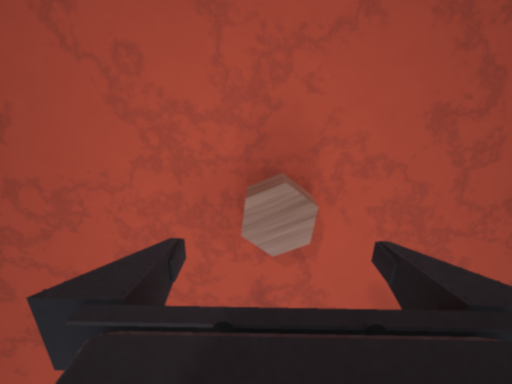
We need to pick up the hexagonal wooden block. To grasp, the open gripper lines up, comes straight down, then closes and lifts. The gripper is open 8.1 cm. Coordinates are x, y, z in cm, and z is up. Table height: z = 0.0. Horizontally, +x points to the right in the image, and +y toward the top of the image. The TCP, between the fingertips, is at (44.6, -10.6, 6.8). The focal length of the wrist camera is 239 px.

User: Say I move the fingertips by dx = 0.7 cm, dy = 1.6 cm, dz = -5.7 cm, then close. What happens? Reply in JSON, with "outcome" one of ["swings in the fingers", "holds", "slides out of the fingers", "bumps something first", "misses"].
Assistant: {"outcome": "slides out of the fingers"}

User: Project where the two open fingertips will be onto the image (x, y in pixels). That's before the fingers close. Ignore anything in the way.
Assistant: (219, 176) and (347, 178)

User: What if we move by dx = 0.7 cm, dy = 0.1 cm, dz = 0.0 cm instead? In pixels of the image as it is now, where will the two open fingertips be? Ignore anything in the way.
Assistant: (201, 245) and (389, 248)

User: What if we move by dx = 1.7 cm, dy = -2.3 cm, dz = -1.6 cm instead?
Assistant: (230, 269) and (383, 272)
